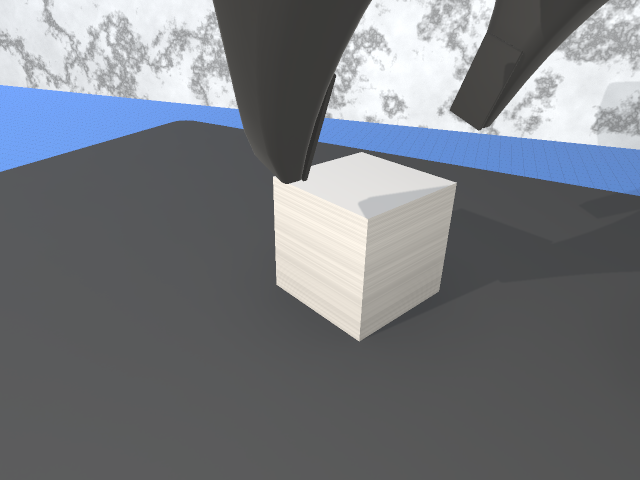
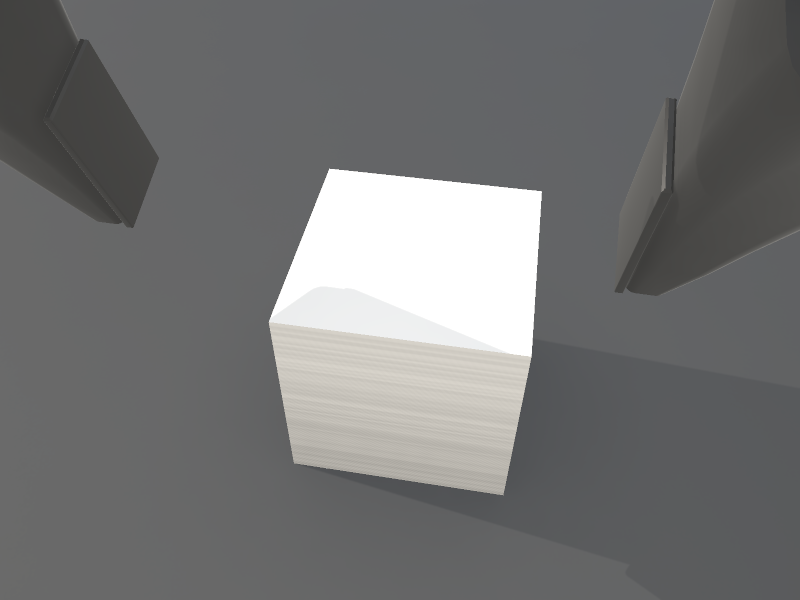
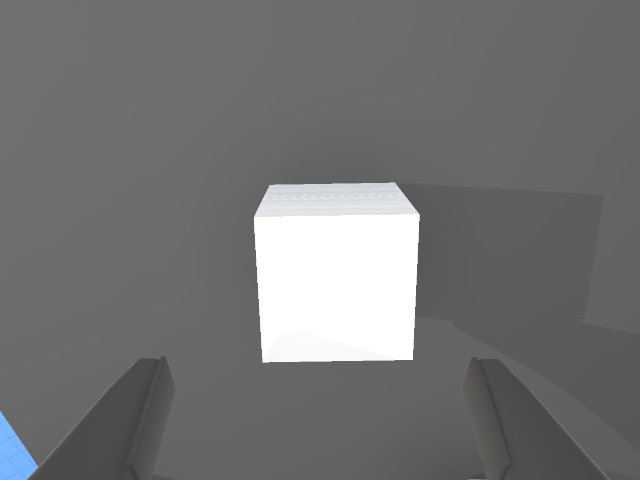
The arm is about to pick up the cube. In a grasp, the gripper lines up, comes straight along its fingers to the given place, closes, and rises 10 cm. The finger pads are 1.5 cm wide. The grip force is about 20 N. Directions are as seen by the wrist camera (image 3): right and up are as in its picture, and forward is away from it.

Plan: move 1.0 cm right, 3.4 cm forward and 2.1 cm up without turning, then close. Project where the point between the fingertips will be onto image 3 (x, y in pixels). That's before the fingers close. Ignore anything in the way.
[347, 285]

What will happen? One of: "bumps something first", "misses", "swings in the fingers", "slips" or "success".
success

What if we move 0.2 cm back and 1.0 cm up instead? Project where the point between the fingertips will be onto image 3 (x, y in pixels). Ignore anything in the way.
[318, 337]

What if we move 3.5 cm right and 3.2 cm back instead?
[480, 413]

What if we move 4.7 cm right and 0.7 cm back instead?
[495, 380]

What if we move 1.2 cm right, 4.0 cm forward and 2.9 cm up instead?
[352, 262]

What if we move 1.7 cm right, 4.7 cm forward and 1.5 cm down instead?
[365, 377]

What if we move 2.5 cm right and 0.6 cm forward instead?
[404, 367]

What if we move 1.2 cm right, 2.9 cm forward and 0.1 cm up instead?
[355, 347]

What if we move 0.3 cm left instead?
[308, 373]
